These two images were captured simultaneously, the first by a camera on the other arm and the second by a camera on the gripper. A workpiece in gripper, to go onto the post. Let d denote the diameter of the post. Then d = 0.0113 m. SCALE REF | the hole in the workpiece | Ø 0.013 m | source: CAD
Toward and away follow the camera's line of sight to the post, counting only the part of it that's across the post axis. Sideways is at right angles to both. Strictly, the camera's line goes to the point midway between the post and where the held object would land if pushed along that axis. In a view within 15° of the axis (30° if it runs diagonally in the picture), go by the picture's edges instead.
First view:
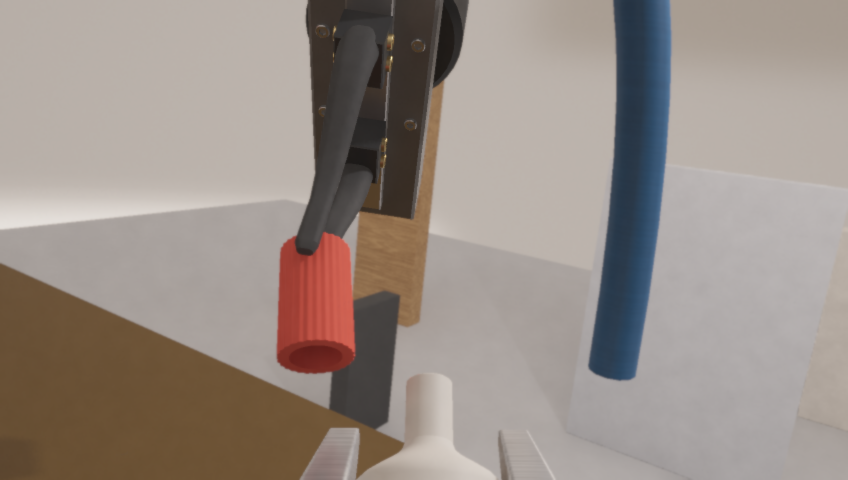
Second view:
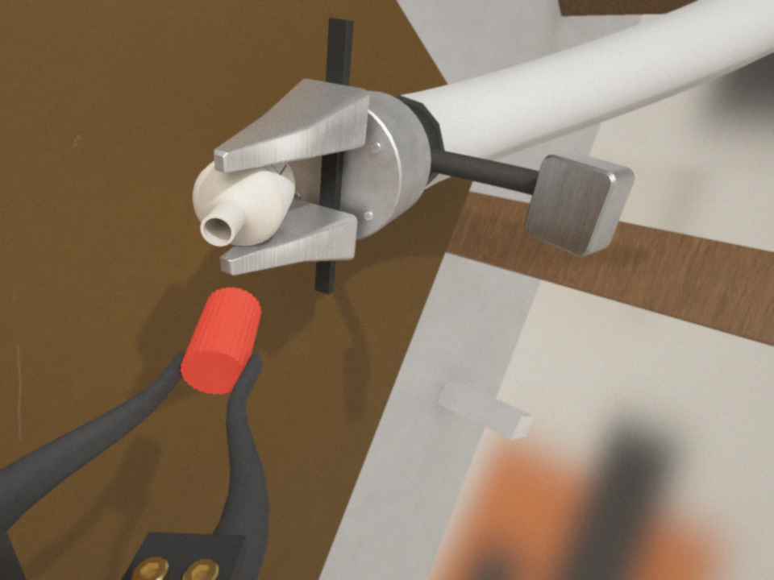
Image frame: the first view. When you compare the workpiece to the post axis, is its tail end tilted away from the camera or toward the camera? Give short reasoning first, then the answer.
Leading end at (315,357)
30 mm back along its center line: (315,257)
If it were straight, that would be at (328,260)
The difference has a component of 3.0 px toward the camera
At about 2.21 px/mm, that's 3.0 / 2.21 = 1.4 mm
Its tail end leans asin(1.4 / 30) = 3° that way, so its leading end points away from the camera
=> toward

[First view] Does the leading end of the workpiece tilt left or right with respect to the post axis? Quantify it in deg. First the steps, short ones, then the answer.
Leading end at (315,357)
30 mm back along its center line: (315,257)
If it were straight, that would be at (328,260)
The difference has a component of 13.0 px left
At about 3.68 px/mm, that's 13.0 / 3.68 = 3.5 mm
Its tail end leans asin(3.5 / 30) = 7° that way, so its leading end points right
=> right, 7°

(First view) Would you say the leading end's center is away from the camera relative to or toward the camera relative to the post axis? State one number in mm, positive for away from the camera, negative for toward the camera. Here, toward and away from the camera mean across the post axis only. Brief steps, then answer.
The first view: leading end at (315,357), post at (429,383)
The second view: leading end at (234,308), post at (217,231)
Let g be the gap along the axis, d the offset away from the first view's camera, and s the offset to the right in the first view
s ≈ -28.2 mm
In the first view it looks 5.9 mm out along the axis: 0.89 g - 0.44 d - 0.04 s = 5.9
In the second view it looks 18.9 mm out along the axis: 0.47 g + 0.58 d - 0.66 s = 18.9
Solving: g = 4.0 mm, d = -2.7 mm
=> -2.7
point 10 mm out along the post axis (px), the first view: (429,347)
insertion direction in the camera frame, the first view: [-0.01, 0.78, -0.63]
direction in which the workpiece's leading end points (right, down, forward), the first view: [0.10, 0.81, -0.58]
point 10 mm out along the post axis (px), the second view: (208,242)
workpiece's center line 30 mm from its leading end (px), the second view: (214,369)
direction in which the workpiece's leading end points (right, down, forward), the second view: [-0.06, -0.59, 0.80]
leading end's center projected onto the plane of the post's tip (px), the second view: (236,303)
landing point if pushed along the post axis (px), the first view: (314,371)

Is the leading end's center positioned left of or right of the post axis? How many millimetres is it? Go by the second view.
right, 18.3 mm

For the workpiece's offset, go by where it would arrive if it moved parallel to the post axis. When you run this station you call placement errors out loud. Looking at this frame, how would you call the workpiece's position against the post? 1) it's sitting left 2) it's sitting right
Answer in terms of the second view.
2

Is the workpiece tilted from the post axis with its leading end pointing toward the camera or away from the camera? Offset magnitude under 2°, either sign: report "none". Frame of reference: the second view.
toward

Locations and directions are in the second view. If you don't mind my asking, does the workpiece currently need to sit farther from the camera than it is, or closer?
closer
